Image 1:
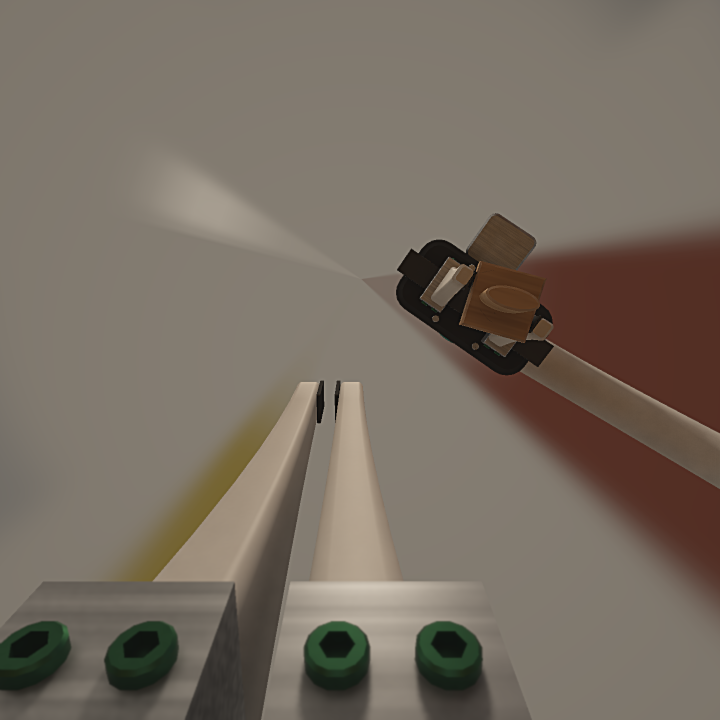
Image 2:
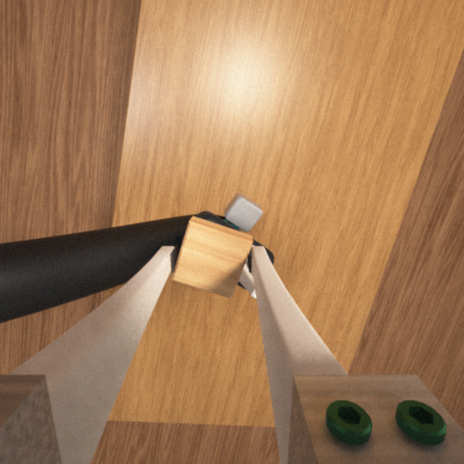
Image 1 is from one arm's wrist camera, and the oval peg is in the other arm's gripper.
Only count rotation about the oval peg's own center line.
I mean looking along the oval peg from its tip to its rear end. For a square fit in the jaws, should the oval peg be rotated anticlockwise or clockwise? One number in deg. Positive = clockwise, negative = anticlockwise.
18
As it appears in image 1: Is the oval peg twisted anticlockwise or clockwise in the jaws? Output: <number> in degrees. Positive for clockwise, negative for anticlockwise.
-18
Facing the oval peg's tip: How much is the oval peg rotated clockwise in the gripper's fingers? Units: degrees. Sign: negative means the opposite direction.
-18
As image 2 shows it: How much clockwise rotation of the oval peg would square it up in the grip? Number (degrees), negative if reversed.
-18
